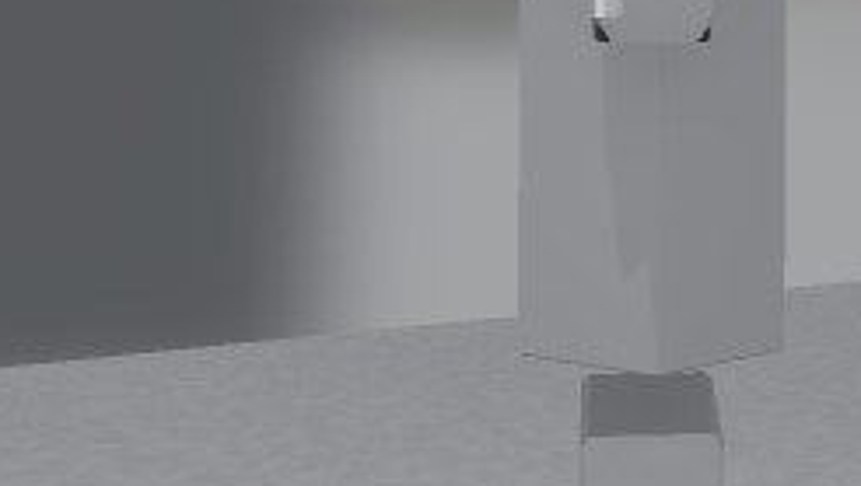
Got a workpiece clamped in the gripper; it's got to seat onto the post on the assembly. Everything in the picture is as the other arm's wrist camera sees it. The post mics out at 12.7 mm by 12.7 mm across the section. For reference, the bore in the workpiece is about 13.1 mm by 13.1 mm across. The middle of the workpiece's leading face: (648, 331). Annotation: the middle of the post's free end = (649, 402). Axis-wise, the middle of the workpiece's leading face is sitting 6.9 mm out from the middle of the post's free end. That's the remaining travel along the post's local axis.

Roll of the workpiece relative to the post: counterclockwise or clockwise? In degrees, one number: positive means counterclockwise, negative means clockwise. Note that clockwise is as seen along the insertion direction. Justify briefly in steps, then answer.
Across its leading end, its midline runs from (522, 333) to (773, 329)
Matched to the post, that would run from (522, 333) to (773, 329)
So it's rolled about 0°
Answer: 0
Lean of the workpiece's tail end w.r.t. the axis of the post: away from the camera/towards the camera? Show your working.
If it were straight, the workpiece would be seen about 64° from end-on
It's seen about 74° from end-on
Its tail end leans 74 - 64 = 10° away from the camera, so its leading end points towards the camera
Answer: away
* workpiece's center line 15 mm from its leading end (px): (649, 167)
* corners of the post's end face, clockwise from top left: (589, 374), (704, 371), (715, 433), (588, 436)
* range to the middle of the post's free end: 11.7 cm
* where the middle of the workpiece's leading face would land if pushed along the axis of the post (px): (648, 401)
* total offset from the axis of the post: 0.2 mm
